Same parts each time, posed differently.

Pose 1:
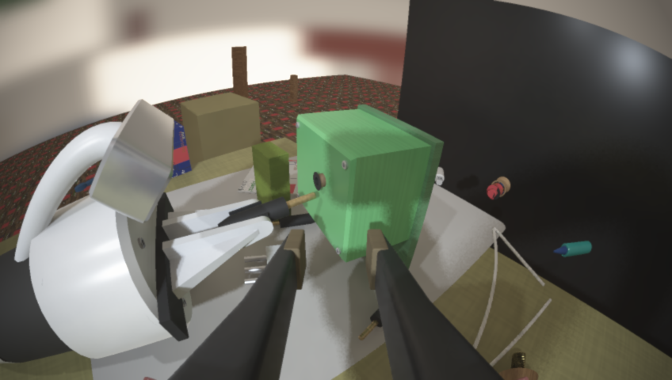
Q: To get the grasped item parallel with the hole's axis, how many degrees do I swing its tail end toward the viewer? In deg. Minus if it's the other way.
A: 1.9
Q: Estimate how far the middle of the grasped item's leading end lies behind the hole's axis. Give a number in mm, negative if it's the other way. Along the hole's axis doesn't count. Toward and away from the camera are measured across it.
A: 3.0
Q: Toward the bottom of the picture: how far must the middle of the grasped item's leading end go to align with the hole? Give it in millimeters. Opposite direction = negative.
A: -7.3
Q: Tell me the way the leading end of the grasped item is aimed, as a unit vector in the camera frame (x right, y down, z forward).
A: [0.87, -0.33, 0.38]
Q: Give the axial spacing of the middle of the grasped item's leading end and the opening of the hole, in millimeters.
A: 1.6

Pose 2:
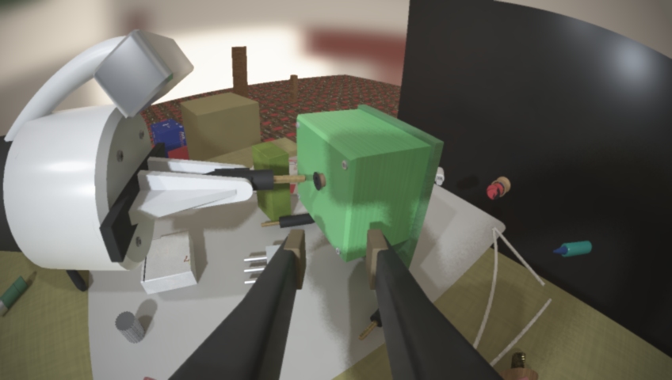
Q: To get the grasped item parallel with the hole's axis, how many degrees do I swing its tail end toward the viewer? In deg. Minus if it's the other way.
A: 2.5
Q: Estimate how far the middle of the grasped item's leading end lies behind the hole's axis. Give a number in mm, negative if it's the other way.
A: -1.1
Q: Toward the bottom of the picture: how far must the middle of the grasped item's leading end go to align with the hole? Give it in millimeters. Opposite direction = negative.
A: 2.6
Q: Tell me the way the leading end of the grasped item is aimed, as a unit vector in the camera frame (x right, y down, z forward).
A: [0.92, -0.04, 0.38]
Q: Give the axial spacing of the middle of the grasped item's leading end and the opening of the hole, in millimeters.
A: 6.8

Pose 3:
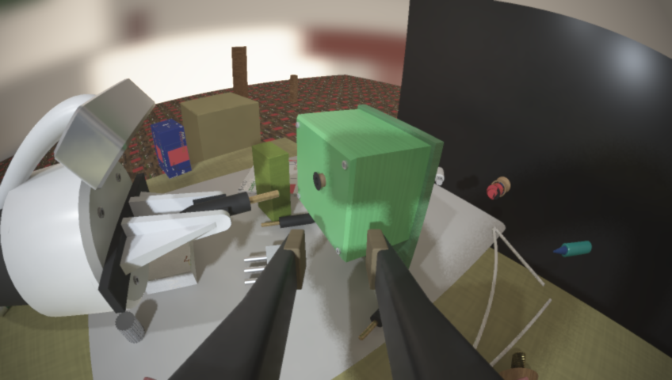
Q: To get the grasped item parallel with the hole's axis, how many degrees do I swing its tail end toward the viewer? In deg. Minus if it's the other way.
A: -3.3
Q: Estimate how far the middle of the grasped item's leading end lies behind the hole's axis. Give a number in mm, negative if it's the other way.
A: 9.1
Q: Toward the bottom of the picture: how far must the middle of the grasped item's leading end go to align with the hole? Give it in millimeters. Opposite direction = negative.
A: -2.2
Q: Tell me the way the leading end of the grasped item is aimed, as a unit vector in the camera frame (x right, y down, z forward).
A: [0.86, -0.23, 0.46]
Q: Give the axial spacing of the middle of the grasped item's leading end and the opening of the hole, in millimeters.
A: 20.4

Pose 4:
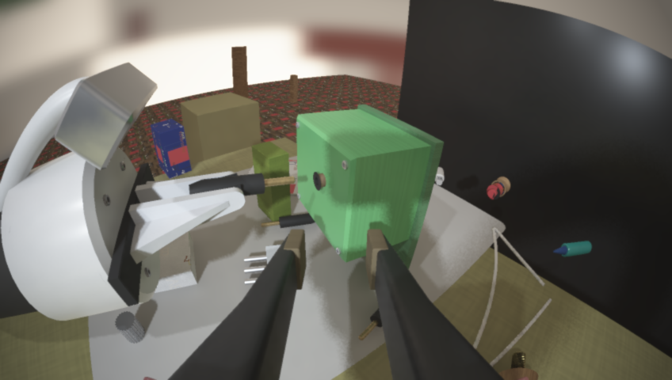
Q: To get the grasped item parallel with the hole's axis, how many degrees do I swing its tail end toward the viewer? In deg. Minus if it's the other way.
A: -4.4
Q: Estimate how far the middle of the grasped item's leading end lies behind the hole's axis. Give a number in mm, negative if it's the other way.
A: 1.4
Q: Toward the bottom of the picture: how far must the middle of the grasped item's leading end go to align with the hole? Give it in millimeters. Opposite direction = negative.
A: 3.2
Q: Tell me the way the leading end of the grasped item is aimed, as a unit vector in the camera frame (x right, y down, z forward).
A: [0.87, -0.12, 0.49]
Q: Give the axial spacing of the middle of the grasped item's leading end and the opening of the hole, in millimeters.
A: 12.2

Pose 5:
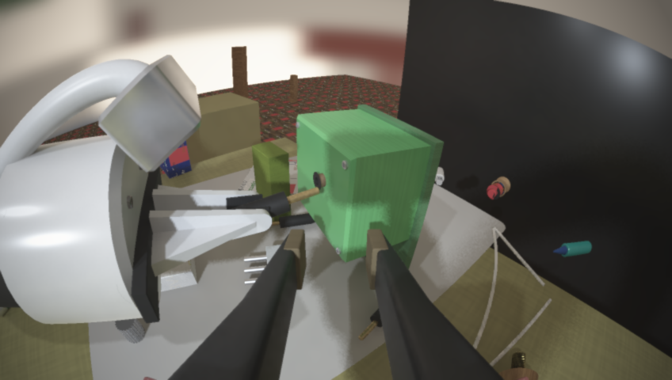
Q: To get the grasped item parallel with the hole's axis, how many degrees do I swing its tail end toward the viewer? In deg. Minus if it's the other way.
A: 5.7
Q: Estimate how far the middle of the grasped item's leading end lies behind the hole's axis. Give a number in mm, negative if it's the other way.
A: -7.9
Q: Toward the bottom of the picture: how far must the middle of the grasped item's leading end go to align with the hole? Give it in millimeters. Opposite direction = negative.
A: -4.9
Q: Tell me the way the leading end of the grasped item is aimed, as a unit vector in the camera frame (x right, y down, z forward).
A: [0.90, -0.31, 0.32]
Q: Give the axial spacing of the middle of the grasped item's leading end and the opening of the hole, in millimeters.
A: 3.0

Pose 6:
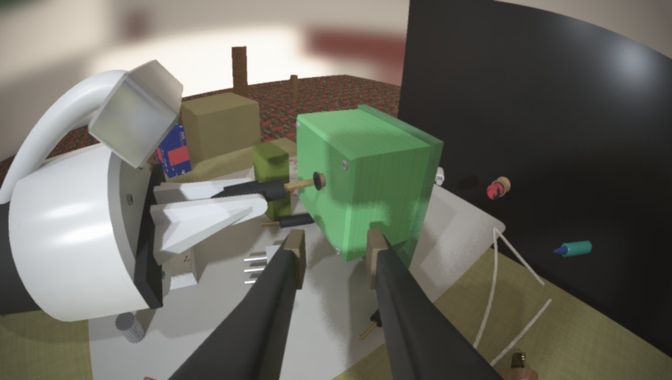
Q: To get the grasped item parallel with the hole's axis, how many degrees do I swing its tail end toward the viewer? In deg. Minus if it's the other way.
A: -0.4
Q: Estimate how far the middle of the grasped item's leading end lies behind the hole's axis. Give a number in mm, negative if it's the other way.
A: 0.1
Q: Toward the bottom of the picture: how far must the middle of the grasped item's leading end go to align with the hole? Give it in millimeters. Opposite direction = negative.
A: 0.0
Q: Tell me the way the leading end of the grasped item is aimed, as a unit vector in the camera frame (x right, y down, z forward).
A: [0.88, -0.20, 0.42]
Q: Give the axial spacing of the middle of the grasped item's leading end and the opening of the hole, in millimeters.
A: 2.0

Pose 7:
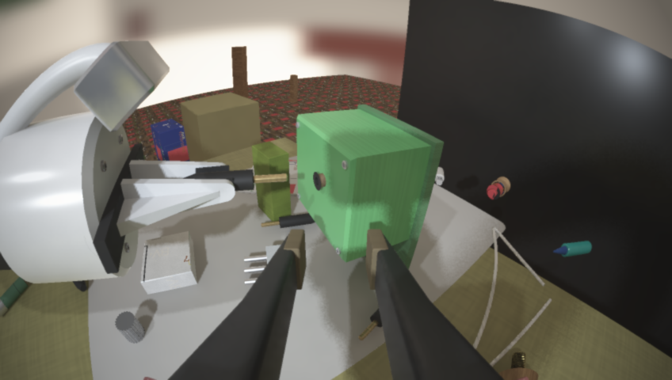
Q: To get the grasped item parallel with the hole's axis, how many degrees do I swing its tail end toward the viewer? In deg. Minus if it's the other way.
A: 11.9
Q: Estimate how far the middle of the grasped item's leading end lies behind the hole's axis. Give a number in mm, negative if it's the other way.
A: -2.5
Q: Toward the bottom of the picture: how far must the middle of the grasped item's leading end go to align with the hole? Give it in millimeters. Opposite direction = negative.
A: 5.1
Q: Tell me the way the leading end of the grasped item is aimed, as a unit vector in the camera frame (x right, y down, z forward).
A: [0.97, -0.06, 0.22]
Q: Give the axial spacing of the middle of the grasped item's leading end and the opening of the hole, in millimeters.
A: 16.8

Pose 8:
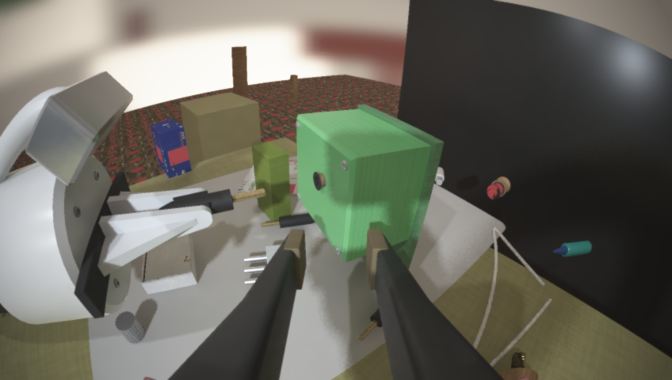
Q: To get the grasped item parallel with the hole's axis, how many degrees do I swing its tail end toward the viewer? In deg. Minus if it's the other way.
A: 0.0
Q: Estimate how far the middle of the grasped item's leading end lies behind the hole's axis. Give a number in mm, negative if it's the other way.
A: 0.0
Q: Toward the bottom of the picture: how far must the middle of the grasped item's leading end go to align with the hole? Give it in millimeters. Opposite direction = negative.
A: 0.0
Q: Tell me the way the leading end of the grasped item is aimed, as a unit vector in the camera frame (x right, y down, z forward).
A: [0.89, -0.20, 0.41]
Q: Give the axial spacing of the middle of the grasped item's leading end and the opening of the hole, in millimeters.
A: 29.4
